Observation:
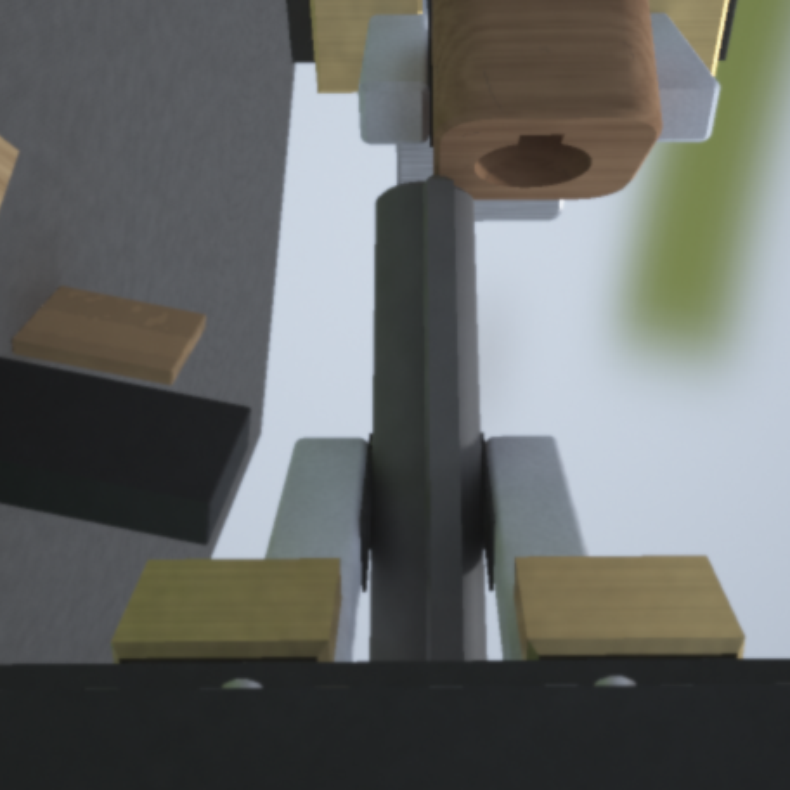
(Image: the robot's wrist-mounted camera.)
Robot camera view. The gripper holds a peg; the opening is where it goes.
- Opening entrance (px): (532, 166)
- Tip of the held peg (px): (424, 196)
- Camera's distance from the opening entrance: 13.5 cm
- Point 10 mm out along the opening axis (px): (535, 226)
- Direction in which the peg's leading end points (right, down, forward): [-0.01, -0.94, 0.33]
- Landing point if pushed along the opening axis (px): (424, 181)
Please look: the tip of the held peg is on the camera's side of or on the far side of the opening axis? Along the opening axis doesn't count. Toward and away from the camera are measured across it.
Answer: Far side
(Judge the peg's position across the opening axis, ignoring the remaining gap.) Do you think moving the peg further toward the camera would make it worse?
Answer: No
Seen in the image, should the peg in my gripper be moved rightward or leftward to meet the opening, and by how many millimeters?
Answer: Rightward, 17.6 mm
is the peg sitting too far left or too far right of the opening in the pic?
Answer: too far left
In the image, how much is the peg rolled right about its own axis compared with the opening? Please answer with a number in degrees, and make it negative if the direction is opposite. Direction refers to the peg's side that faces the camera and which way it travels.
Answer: +13
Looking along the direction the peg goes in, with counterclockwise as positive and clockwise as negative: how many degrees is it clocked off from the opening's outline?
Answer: -13°
